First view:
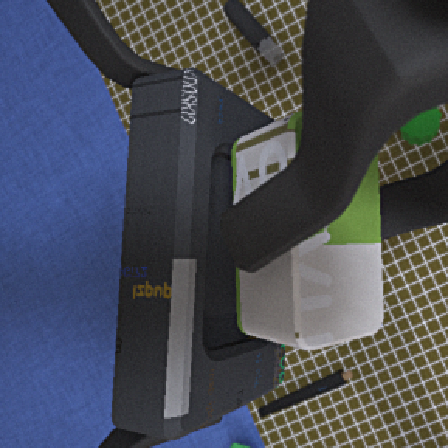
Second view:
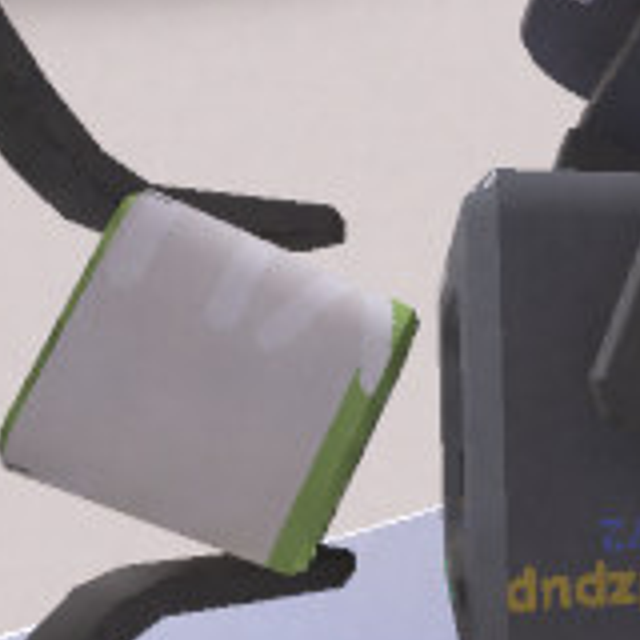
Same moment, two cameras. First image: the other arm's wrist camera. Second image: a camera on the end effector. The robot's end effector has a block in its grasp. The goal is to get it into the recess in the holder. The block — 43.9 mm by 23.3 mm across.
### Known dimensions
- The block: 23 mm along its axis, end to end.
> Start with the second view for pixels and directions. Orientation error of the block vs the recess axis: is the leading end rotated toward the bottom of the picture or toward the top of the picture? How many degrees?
down, 25°
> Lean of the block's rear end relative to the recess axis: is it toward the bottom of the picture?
no
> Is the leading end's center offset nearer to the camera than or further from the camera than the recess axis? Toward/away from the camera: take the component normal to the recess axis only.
nearer
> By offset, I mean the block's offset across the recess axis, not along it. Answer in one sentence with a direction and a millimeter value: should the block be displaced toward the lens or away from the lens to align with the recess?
It should be displaced 3.9 mm away from the lens.
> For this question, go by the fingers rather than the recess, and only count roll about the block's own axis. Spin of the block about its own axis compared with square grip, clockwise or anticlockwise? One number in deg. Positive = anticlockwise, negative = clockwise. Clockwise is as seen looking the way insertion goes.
4
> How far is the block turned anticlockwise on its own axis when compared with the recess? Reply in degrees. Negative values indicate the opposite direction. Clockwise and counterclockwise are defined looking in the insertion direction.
5
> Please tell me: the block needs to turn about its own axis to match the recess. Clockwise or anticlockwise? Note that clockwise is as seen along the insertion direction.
clockwise
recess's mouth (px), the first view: (247, 251)
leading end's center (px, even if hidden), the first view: (278, 235)
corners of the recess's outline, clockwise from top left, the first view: (218, 146), (278, 172), (271, 337), (207, 355)
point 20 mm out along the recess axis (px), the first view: (322, 252)
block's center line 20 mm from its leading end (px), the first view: (333, 231)
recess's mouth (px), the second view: (450, 440)
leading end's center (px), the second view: (364, 447)
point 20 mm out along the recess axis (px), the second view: (242, 447)
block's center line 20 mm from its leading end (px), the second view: (158, 361)
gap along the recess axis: 8.3 mm
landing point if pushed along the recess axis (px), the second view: (452, 444)
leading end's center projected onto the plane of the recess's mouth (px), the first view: (249, 236)
